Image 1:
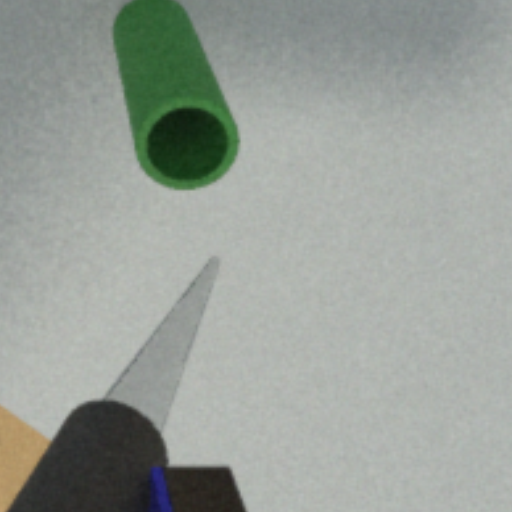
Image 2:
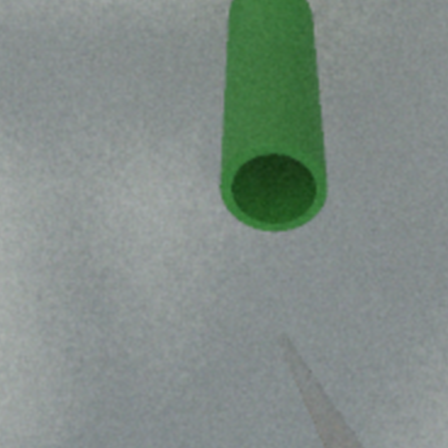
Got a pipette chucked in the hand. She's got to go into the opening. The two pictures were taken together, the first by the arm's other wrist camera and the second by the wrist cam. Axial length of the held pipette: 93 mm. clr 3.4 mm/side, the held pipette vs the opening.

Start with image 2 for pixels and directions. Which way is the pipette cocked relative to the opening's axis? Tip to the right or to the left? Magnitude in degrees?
21 deg left
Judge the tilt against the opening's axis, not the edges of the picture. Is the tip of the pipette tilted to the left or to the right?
The tip is tilted to the left.
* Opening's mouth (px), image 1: (187, 144)
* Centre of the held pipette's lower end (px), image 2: (281, 337)
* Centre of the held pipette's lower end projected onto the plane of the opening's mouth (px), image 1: (182, 152)
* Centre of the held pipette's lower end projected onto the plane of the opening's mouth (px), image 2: (277, 182)
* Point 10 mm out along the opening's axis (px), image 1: (193, 166)
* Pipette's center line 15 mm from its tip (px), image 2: (319, 405)
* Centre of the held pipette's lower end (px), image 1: (215, 261)
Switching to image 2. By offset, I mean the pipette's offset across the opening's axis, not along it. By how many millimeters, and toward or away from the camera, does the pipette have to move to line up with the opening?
2 mm away from the camera.
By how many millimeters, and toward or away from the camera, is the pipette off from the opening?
2 mm toward the camera.
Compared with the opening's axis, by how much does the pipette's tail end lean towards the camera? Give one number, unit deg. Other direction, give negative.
-3
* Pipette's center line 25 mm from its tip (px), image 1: (177, 331)
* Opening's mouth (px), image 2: (274, 189)
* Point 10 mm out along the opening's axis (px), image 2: (274, 221)
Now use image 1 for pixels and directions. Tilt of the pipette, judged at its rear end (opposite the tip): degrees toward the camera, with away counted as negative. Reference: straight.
11°
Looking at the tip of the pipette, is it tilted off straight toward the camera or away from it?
Away
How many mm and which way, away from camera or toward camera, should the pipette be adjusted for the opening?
1 mm toward the camera.
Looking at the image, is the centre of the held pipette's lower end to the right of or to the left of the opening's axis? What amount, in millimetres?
1 mm left
